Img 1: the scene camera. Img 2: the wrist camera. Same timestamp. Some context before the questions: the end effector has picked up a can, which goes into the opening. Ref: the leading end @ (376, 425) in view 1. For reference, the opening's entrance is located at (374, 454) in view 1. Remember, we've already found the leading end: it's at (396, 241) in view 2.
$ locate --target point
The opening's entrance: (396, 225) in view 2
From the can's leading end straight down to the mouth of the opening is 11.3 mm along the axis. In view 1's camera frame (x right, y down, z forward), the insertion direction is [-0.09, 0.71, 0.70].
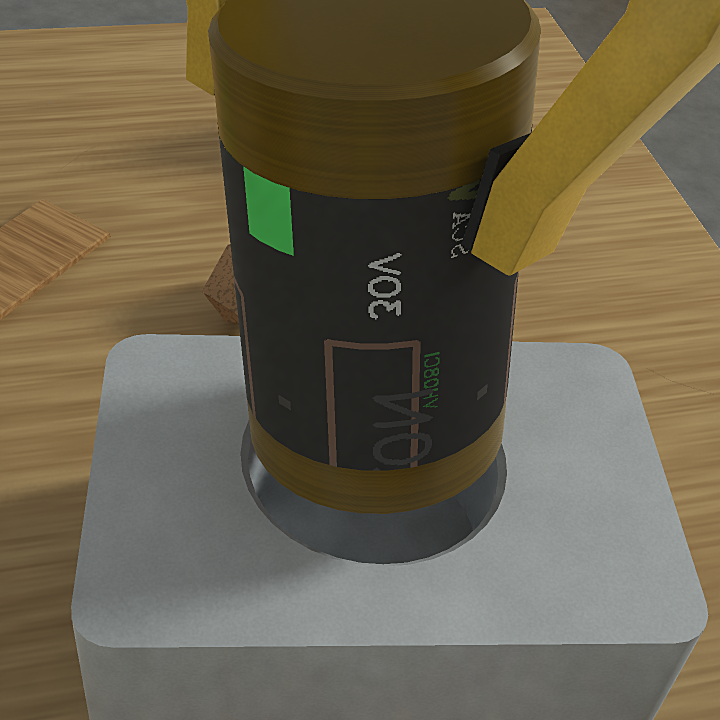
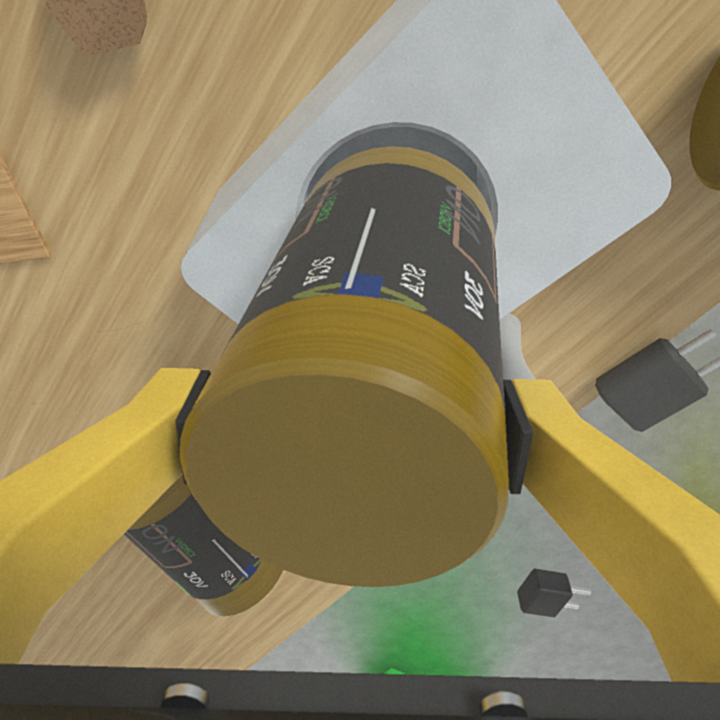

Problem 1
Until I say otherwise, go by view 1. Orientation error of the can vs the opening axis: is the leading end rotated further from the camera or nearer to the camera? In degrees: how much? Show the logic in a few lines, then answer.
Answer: If it were straight, the can would be seen about 42° from end-on
It's seen about 47° from end-on
Its rear end leans 47 - 42 = 5° further from the camera, so its leading end points nearer to the camera
Answer: nearer, 5°
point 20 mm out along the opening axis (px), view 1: (382, 402)
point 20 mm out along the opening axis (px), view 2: (398, 253)
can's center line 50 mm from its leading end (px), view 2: (376, 326)
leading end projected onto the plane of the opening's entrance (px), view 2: (395, 226)
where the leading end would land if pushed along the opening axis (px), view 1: (372, 454)
